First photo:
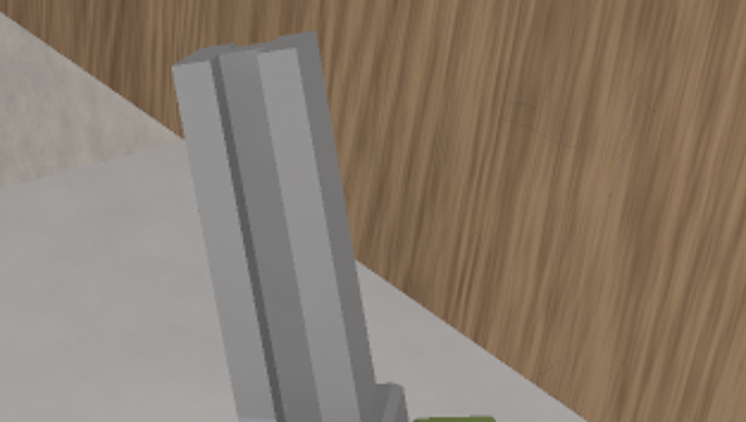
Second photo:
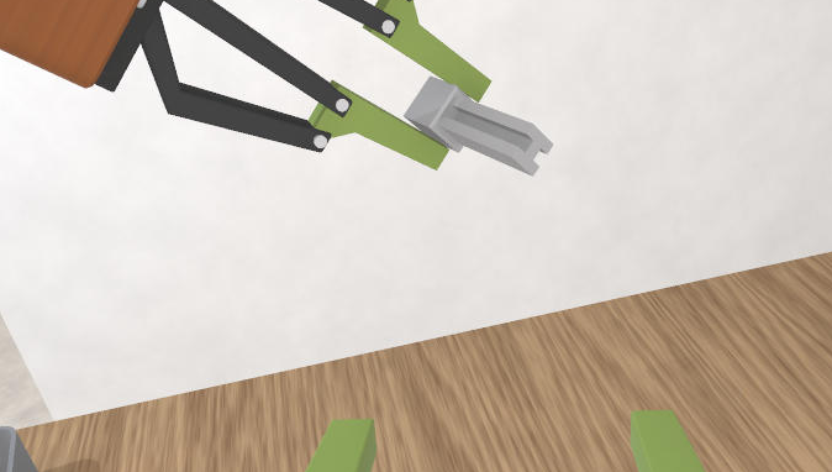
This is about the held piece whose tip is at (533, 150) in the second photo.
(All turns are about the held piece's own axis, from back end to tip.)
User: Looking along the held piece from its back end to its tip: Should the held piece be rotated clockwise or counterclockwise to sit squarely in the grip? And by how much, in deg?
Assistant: 8° clockwise
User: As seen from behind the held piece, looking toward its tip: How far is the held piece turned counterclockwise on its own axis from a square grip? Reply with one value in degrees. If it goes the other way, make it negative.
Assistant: 8
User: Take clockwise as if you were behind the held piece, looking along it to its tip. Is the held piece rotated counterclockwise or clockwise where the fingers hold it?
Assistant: Counterclockwise
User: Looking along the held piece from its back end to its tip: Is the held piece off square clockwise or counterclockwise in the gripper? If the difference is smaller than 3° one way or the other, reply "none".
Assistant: Counterclockwise
